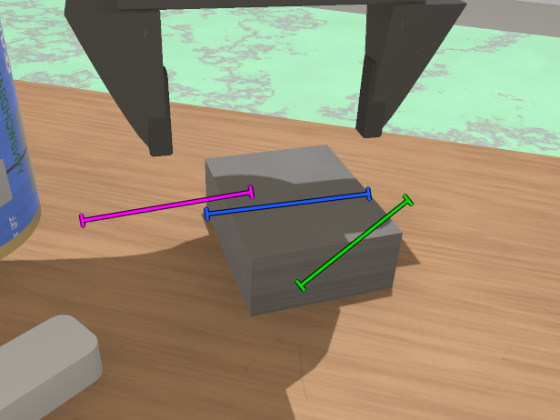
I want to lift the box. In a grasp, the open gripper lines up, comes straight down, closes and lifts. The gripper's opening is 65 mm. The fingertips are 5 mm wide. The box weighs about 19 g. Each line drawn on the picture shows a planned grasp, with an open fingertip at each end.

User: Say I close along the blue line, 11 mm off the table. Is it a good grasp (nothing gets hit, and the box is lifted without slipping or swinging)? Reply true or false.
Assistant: true
